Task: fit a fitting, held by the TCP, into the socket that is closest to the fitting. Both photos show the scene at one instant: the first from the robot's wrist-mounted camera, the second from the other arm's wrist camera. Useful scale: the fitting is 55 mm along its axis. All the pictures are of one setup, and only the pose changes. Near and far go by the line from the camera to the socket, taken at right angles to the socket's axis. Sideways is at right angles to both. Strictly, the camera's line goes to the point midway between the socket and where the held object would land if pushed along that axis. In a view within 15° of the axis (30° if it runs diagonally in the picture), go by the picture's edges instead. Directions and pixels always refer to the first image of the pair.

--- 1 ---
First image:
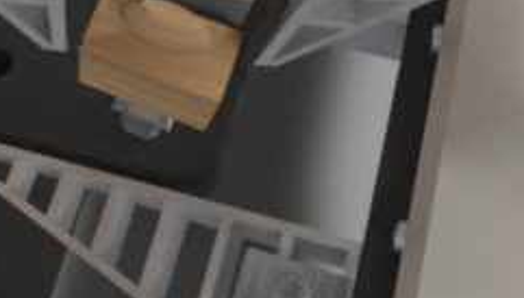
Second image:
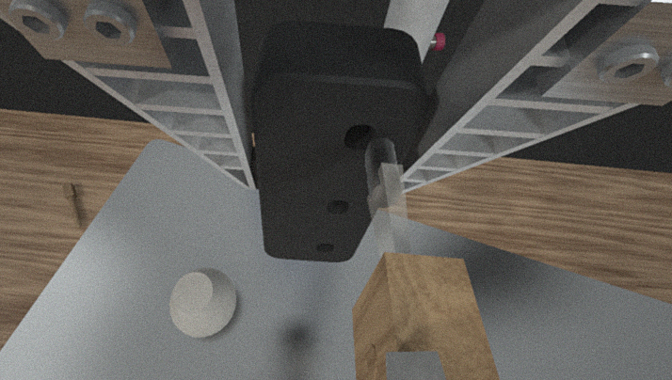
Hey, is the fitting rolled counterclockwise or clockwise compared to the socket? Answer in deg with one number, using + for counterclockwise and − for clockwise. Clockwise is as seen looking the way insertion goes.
-2
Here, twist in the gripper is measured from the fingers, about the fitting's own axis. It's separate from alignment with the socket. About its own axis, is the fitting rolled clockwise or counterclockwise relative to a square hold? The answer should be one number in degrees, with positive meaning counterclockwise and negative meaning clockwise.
-18
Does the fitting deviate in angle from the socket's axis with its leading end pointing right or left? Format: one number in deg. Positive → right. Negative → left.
-7
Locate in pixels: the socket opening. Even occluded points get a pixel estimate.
(147, 108)
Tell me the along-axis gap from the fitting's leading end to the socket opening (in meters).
0.0030

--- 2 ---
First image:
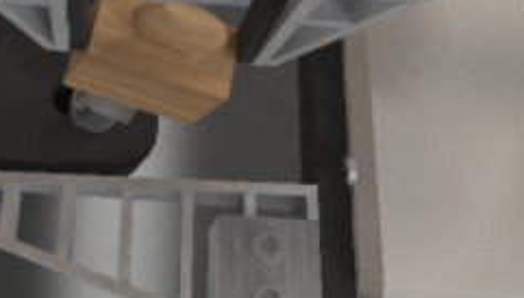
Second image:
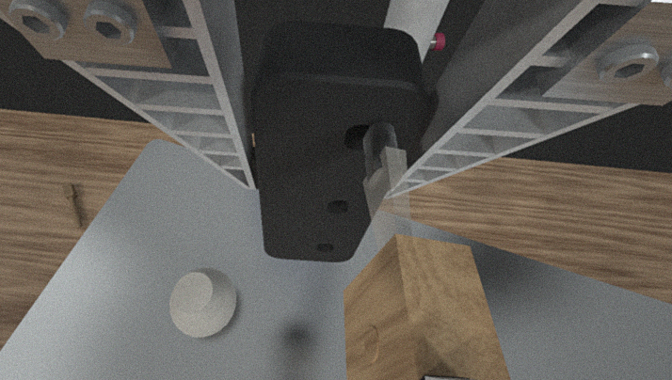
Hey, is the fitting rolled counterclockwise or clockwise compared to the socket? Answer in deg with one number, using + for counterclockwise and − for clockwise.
-10
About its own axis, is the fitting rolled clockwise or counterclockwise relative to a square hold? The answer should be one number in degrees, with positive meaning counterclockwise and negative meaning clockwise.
-10
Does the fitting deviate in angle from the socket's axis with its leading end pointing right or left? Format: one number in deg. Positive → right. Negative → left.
-6
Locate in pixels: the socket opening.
(76, 99)
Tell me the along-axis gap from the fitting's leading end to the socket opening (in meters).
0.0010
